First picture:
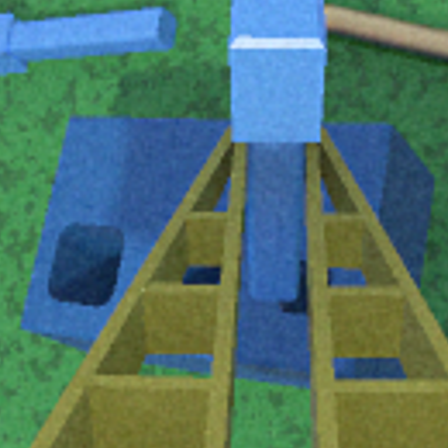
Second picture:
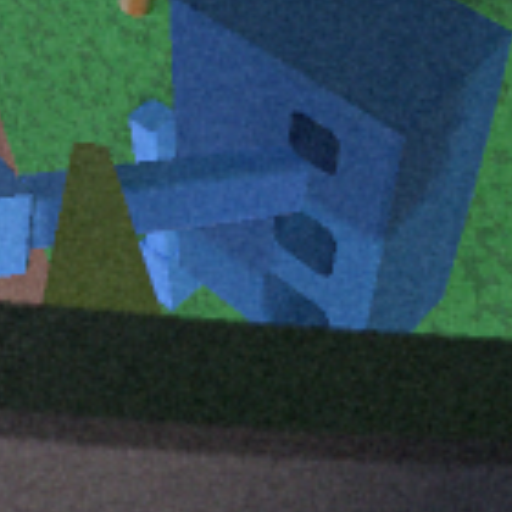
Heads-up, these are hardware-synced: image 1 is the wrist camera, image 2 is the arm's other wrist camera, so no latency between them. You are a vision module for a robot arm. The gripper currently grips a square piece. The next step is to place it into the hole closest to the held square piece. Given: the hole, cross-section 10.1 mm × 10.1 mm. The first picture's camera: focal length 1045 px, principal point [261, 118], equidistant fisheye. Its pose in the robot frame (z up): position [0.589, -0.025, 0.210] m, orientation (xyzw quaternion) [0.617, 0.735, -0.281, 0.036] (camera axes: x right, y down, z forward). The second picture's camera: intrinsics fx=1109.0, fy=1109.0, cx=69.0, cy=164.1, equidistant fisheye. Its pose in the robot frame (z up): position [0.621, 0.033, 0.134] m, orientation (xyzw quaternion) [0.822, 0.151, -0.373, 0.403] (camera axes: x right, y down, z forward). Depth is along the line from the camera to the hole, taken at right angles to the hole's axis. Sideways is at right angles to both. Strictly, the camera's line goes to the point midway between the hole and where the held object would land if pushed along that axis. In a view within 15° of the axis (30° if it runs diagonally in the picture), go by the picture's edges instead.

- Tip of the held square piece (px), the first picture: [274, 279]
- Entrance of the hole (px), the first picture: [305, 287]
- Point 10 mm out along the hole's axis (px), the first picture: [284, 275]
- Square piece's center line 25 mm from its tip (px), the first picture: [275, 200]
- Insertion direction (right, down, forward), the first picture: [0.40, 0.37, 0.84]
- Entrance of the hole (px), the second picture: [313, 143]
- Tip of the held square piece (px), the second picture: [290, 178]
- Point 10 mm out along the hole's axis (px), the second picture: [273, 177]
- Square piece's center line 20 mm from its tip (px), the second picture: [184, 192]
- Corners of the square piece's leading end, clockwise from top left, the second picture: [280, 142], [311, 165], [301, 215], [271, 190]
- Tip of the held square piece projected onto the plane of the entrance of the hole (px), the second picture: [312, 160]
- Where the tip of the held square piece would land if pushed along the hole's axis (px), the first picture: [285, 286]
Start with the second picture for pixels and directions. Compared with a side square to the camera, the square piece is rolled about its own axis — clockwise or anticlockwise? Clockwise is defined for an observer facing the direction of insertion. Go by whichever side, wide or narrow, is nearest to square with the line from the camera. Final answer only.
Clockwise
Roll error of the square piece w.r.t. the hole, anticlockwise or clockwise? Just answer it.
Anticlockwise
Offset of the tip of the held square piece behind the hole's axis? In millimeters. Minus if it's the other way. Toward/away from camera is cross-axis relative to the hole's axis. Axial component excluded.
3.5
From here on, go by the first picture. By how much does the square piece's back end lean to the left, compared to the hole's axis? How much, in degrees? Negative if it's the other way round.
-22
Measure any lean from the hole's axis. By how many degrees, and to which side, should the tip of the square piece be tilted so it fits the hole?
22° to the right
